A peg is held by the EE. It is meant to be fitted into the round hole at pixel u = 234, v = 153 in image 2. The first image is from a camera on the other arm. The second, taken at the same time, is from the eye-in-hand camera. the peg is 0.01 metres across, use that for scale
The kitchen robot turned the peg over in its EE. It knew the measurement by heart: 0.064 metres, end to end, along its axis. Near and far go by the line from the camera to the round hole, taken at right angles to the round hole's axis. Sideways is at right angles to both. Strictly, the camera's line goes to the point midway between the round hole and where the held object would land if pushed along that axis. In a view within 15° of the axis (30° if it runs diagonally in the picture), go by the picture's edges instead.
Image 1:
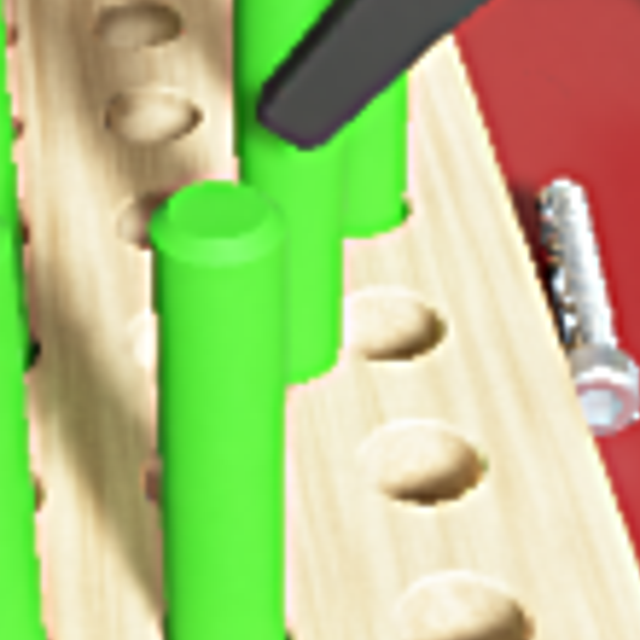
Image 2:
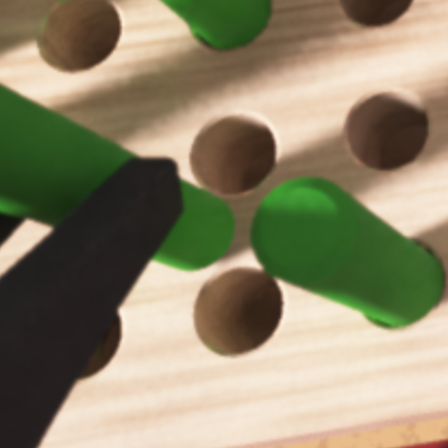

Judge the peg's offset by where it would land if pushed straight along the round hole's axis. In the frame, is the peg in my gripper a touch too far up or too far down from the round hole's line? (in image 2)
down
